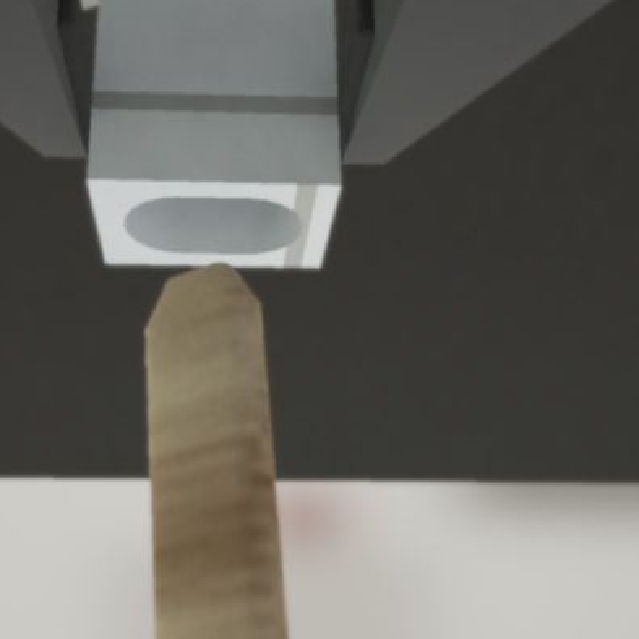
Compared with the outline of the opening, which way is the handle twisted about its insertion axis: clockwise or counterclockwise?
It's twisted counterclockwise.
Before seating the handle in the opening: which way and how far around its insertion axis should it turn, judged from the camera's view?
clockwise 32°
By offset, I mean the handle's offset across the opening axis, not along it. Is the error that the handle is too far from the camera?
No
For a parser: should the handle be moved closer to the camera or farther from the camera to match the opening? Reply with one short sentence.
It should be moved farther from the camera.
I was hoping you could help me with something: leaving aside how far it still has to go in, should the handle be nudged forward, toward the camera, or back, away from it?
back
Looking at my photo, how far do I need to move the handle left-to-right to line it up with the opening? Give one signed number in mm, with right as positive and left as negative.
+1.2 mm
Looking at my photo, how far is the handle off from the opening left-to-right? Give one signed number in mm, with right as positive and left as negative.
-1.2 mm
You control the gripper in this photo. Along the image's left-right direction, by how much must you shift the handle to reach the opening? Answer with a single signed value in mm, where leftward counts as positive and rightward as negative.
-1.2 mm
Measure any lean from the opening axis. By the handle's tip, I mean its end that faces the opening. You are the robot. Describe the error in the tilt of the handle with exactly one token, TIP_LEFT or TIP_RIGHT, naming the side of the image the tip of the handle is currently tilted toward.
TIP_LEFT
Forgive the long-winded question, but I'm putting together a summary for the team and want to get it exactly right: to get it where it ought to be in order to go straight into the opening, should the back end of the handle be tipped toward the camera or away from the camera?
Away
